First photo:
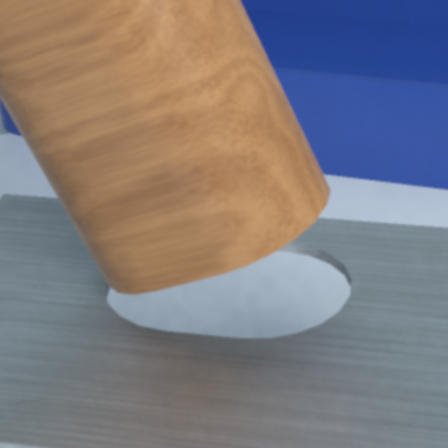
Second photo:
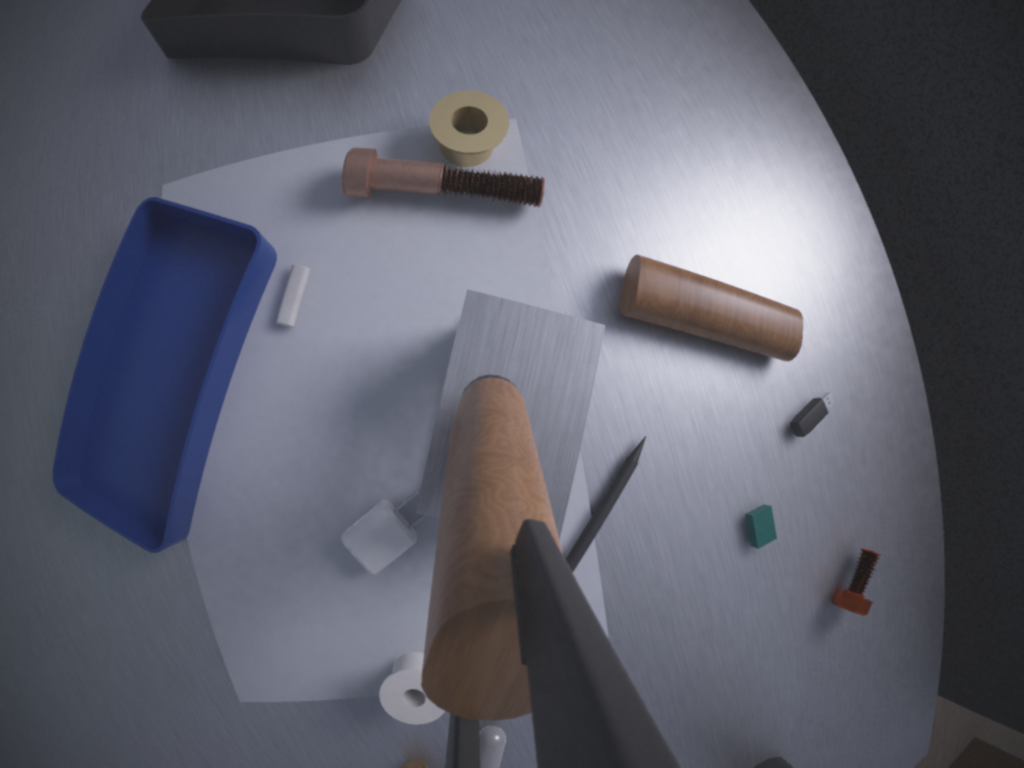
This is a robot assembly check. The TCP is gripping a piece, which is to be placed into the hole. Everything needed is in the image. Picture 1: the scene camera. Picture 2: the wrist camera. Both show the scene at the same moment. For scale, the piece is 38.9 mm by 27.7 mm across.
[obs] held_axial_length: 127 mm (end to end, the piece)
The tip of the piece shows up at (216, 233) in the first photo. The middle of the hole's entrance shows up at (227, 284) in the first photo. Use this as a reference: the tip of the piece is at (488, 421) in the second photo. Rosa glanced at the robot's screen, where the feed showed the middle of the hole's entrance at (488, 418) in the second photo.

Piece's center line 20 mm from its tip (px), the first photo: (158, 123)
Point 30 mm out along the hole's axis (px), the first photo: (212, 111)
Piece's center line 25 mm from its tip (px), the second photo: (489, 446)
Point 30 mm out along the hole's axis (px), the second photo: (496, 418)
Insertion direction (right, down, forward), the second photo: [-0.14, 0.07, 0.99]
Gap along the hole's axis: 9 mm
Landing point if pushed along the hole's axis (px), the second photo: (486, 421)
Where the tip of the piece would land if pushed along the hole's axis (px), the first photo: (220, 280)

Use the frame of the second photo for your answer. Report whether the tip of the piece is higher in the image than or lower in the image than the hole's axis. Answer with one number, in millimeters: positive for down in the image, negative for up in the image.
1

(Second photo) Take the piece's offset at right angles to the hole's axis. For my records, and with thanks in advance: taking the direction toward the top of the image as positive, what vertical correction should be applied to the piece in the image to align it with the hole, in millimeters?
+1 mm

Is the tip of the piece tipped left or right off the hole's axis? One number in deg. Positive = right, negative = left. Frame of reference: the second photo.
4

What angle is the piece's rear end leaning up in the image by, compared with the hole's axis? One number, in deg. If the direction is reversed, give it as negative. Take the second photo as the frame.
-22

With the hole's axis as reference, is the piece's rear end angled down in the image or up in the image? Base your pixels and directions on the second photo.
Down
